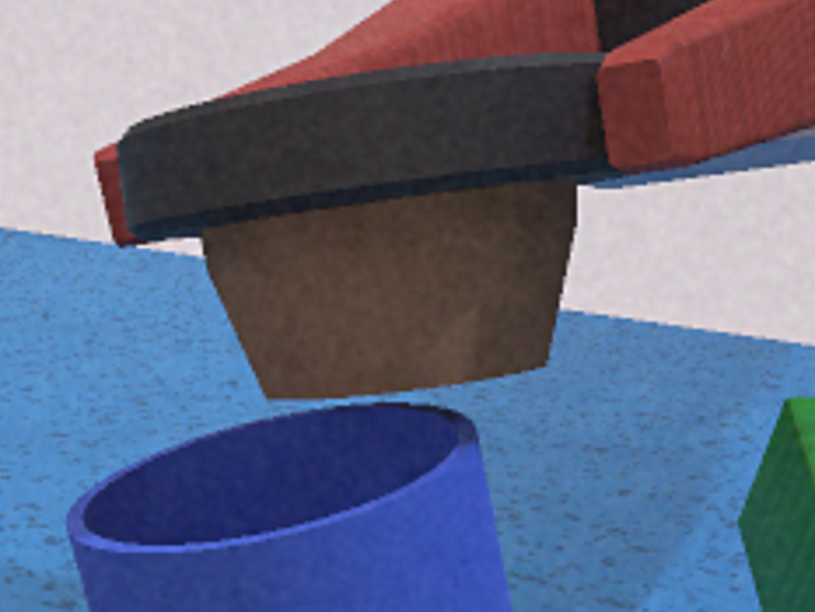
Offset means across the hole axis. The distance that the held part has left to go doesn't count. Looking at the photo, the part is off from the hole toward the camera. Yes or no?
No

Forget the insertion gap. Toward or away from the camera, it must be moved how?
Toward the camera

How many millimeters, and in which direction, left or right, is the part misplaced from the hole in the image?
13 mm, right

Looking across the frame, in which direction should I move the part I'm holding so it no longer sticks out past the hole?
To the left.

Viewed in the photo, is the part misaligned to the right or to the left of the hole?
Right

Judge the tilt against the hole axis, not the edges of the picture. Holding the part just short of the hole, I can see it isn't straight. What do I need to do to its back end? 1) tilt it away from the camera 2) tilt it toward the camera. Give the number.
2

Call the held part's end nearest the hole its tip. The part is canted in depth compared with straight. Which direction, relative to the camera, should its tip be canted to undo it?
Away from the camera

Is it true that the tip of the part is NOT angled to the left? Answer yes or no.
no
